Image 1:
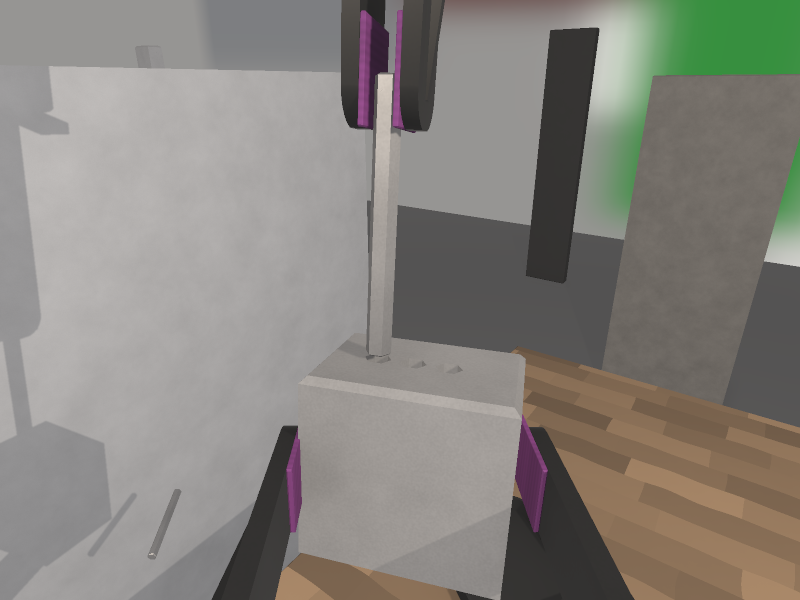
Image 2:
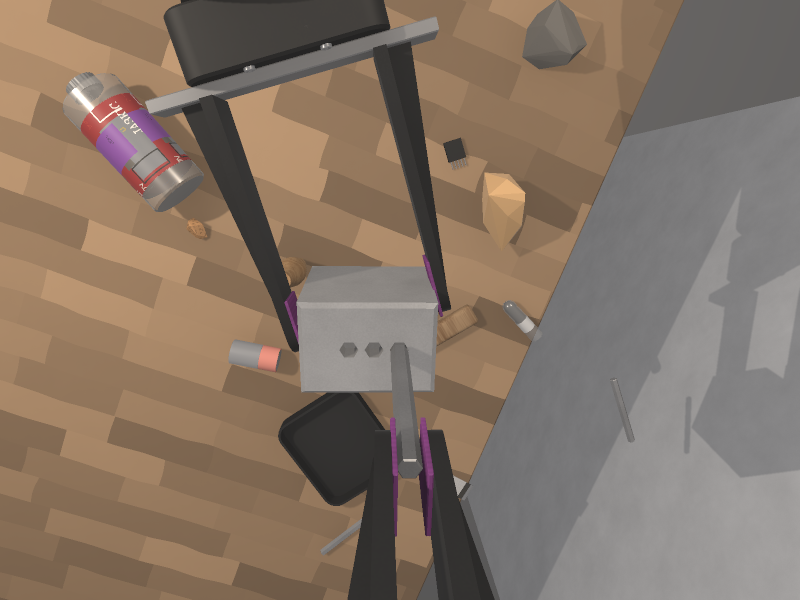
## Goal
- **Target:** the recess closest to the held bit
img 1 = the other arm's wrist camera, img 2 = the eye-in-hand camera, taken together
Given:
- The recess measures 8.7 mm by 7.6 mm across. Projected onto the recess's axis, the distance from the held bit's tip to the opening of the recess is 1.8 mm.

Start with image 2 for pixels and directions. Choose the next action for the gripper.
It's lined up and straight, so guide it straight in.

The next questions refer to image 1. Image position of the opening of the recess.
(378, 358)

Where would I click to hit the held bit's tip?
(378, 352)

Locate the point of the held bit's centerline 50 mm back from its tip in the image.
(384, 193)

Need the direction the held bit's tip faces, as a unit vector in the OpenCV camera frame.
[-0.05, 0.96, 0.26]

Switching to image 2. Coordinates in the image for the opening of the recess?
(399, 350)

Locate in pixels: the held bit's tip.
(399, 351)

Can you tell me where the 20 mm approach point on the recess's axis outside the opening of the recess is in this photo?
(400, 370)

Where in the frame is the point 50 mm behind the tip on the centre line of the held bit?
(404, 411)

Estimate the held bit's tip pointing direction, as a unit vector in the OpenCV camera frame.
[-0.04, -0.34, 0.94]

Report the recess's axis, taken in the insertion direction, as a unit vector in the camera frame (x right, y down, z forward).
[-0.04, -0.34, 0.94]

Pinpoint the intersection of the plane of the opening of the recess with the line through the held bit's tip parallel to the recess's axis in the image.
(399, 350)

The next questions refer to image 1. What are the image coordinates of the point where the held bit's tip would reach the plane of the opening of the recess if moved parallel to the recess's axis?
(378, 358)
